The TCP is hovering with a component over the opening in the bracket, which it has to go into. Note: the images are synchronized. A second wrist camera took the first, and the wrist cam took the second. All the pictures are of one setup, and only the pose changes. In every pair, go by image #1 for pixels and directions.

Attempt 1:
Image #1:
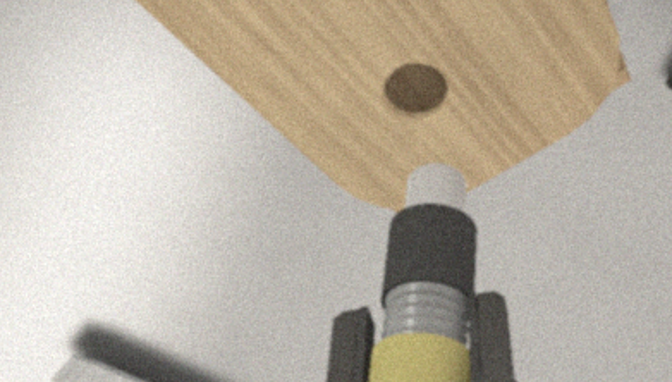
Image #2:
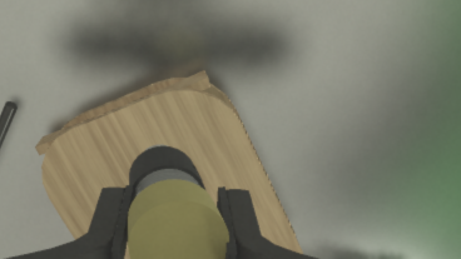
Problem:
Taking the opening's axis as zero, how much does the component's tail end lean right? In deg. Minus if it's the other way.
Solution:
-4
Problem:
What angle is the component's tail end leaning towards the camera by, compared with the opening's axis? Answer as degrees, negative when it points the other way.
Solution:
-10
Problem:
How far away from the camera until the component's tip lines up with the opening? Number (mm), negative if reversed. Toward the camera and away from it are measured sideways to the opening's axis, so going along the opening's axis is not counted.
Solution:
-11

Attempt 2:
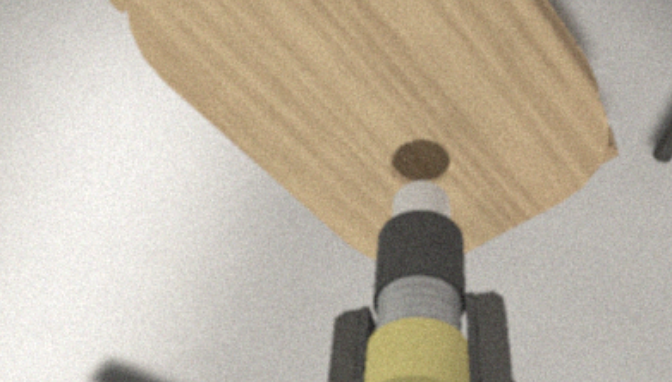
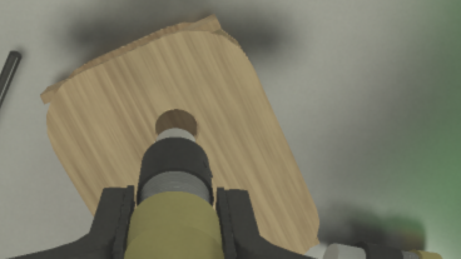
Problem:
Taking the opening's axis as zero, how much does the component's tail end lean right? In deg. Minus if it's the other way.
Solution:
0
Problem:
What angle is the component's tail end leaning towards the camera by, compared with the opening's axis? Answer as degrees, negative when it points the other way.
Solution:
0
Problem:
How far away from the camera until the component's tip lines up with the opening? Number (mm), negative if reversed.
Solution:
0

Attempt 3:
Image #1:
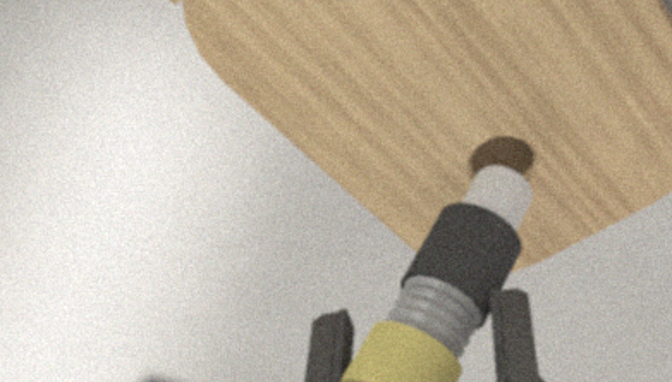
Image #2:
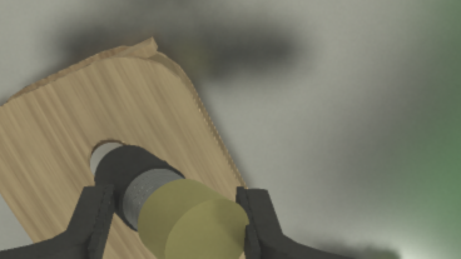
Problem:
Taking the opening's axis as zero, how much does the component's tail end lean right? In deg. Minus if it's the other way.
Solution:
-28
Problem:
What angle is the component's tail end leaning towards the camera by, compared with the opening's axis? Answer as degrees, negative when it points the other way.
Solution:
-9
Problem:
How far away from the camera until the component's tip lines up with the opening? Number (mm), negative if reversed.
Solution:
-2

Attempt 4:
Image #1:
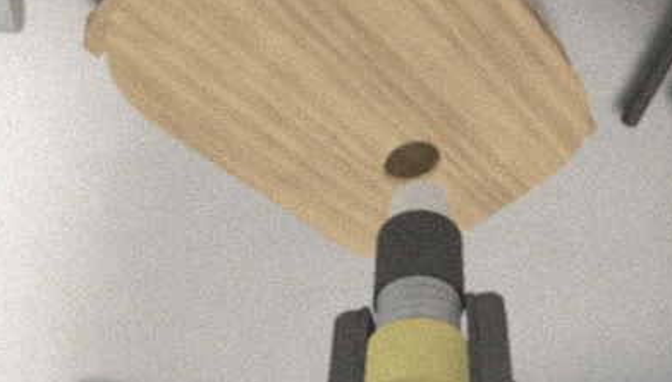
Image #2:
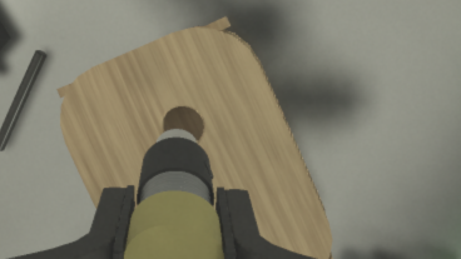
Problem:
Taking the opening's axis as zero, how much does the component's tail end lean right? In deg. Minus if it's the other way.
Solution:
-10
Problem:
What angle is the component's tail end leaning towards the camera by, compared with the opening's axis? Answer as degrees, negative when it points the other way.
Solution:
+8
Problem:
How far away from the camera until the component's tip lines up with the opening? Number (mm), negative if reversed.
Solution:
+2
